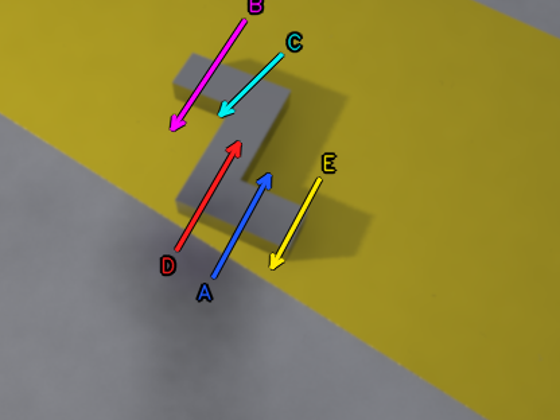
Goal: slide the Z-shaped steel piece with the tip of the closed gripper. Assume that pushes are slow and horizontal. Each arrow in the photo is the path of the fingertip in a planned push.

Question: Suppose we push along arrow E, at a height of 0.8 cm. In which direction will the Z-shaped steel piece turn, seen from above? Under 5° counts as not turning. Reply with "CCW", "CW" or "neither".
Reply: CW
